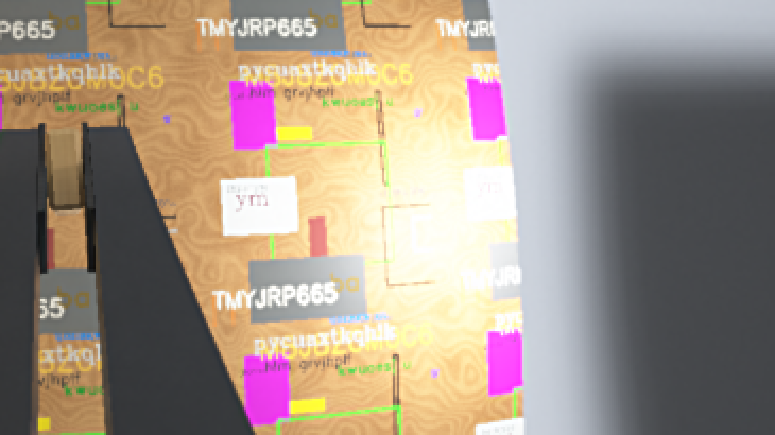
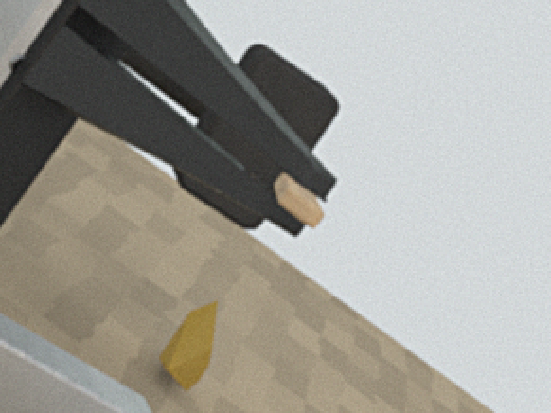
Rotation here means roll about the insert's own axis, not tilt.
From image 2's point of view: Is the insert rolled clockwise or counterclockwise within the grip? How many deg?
clockwise, 2.2°
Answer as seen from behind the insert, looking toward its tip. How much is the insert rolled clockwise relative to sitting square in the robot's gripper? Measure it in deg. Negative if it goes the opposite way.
-2.2
